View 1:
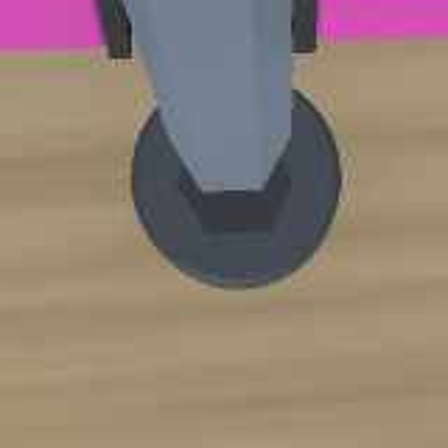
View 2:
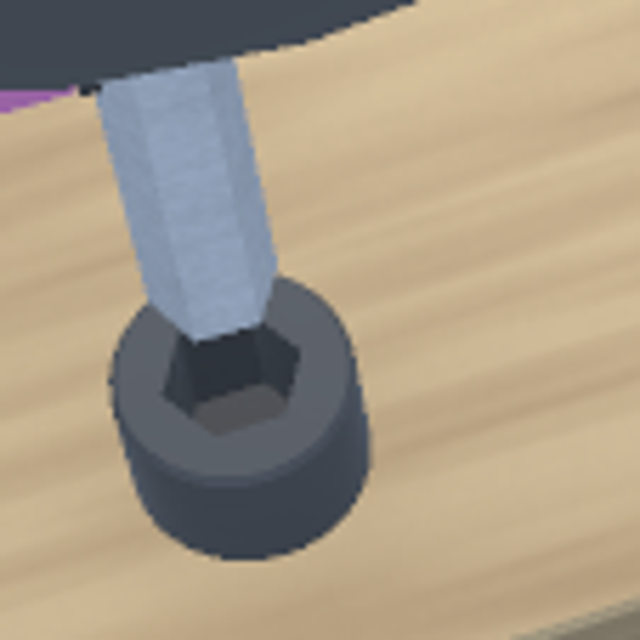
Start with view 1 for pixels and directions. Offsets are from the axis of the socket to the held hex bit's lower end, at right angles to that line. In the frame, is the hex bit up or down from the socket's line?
It's up from the line in the frame.

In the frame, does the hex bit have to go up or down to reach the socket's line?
It has to go down in the frame.

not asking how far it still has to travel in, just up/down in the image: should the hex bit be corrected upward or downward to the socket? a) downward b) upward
a

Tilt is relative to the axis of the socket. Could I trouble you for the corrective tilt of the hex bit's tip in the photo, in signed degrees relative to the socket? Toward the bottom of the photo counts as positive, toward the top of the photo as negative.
-2°
